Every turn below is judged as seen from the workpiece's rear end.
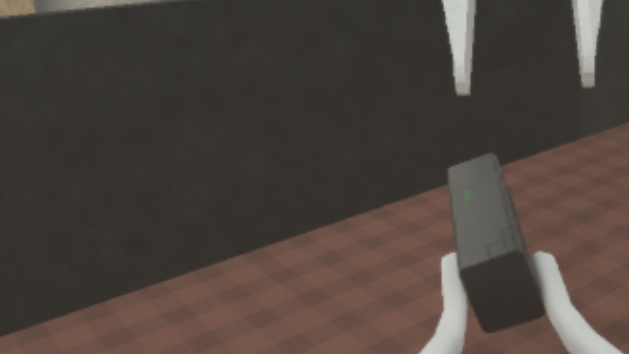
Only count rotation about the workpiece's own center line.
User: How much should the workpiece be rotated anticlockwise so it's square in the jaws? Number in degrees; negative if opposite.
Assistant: -21
